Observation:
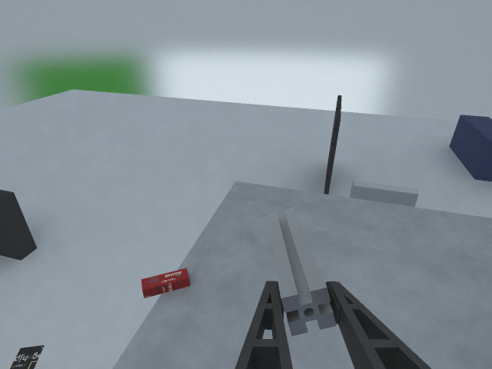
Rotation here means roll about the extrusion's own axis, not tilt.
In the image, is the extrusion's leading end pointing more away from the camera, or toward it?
away
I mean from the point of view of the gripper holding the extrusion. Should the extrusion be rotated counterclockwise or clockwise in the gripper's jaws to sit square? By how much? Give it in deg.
16° clockwise
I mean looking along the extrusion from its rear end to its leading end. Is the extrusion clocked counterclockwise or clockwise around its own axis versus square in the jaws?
counterclockwise
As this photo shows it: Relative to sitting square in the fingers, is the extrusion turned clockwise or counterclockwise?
counterclockwise
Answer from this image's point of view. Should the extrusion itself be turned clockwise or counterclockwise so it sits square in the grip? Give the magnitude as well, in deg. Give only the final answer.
16° clockwise
